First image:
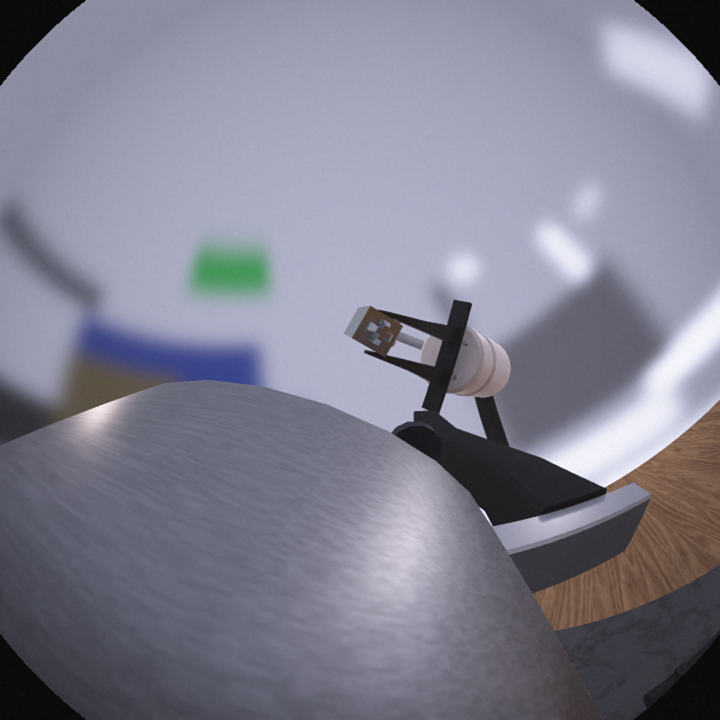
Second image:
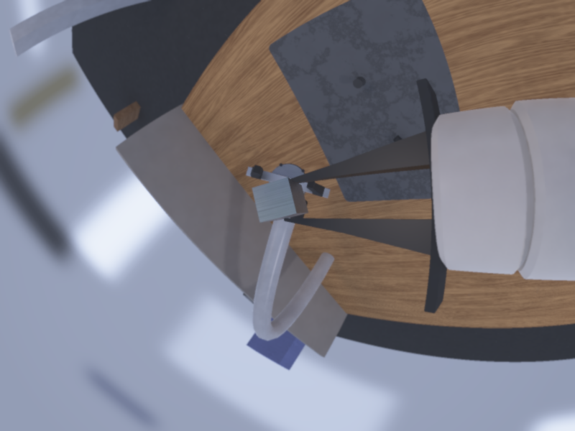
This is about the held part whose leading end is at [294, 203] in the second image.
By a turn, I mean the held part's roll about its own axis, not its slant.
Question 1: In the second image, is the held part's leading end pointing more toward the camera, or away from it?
away
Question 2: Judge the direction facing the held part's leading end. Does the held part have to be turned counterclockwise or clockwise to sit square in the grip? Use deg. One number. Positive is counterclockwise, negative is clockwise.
14
